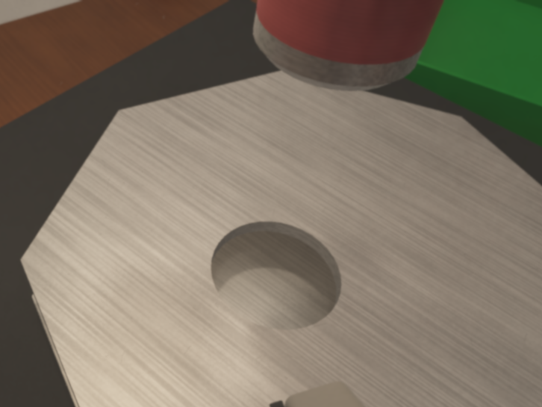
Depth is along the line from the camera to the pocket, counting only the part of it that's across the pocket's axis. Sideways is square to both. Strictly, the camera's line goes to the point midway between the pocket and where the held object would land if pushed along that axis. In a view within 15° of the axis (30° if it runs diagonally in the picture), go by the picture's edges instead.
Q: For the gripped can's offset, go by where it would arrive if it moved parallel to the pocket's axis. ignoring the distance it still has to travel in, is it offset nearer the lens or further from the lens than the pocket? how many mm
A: nearer the lens, 2.7 mm
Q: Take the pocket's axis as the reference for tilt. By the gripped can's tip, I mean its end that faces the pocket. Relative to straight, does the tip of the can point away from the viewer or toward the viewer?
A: toward
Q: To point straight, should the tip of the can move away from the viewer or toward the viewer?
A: away
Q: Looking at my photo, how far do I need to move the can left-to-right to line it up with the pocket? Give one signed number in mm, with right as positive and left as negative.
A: +4.2 mm
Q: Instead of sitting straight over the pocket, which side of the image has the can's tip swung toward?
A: Right
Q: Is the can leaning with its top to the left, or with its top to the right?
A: Top to the left
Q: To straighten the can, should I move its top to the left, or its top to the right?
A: Top to the right
